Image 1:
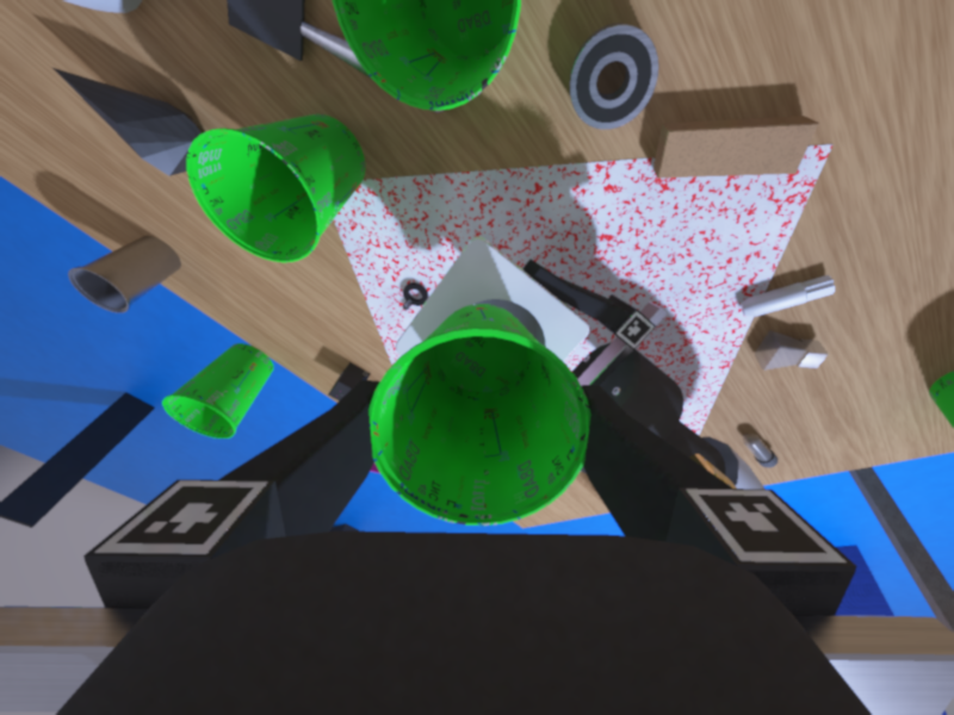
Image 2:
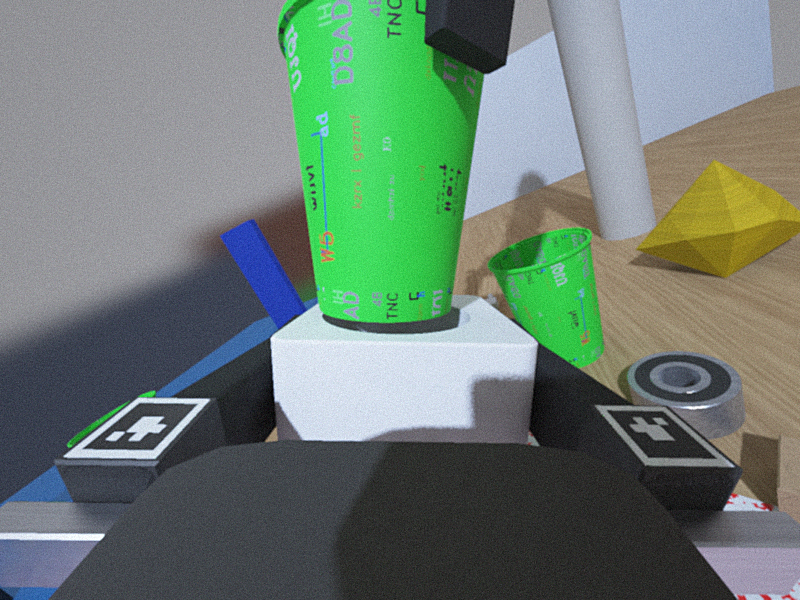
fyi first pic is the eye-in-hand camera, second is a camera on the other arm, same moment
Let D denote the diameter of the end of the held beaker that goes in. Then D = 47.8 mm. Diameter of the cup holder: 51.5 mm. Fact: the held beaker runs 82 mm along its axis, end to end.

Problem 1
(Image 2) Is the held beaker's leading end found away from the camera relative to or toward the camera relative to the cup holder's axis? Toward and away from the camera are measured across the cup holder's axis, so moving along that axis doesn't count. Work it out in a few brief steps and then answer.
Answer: Image 2: tip at (385, 305), cup holder at (397, 313)
Image 1: tip at (481, 350), cup holder at (495, 349)
Let g be the gap along the axis, d the offset away from image 2's camera, and s the offset to the right in image 2
s ≈ -4.0 mm
In image 2 it looks 2.7 mm out along the axis: 0.97 g + 0.23 d = 2.7
In image 1 it looks -6.9 mm across the axis (right is positive): -0.76 d + 0.65 s = -6.9
Solving: g = 1.4 mm, d = 5.7 mm
Answer: away
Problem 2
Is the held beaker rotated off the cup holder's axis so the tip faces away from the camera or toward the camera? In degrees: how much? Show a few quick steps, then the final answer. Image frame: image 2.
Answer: Tip at (385, 305)
50 mm back along its center line: (387, 162)
If it were straight, that would be at (387, 162)
The difference has a component of 0.0 px toward the camera
At about 0.73 px/mm, that's 0.0 / 0.73 = 0.0 mm
Its rear end leans asin(0.0 / 50) = 0° that way
Answer: 0°
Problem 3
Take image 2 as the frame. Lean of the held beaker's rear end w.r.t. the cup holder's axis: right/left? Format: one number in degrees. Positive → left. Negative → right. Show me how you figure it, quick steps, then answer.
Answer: Tip at (385, 305)
50 mm back along its center line: (387, 162)
If it were straight, that would be at (387, 162)
The difference has a component of 0.0 px right
At about 2.93 px/mm, that's 0.0 / 2.93 = 0.0 mm
Its rear end leans asin(0.0 / 50) = 0° that way
Answer: 0
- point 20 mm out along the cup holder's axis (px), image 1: (496, 362)
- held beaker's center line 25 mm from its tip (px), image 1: (481, 367)
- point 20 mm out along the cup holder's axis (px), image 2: (397, 256)
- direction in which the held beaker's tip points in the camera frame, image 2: [-0.02, 0.98, 0.18]
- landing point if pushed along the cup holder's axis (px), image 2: (385, 309)
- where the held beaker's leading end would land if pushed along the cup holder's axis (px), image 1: (481, 349)
